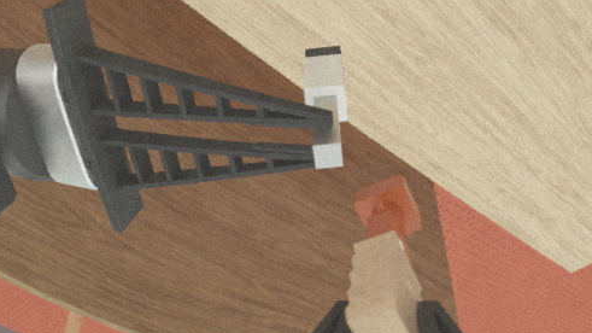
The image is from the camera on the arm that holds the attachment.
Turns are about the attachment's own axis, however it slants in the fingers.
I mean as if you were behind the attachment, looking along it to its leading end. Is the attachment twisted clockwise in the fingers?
no

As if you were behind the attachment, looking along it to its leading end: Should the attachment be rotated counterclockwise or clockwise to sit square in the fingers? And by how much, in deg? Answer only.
clockwise, 22°

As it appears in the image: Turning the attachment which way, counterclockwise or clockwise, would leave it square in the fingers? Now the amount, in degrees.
clockwise, 22°

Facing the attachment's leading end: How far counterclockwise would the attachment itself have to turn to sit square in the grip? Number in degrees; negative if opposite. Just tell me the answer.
22
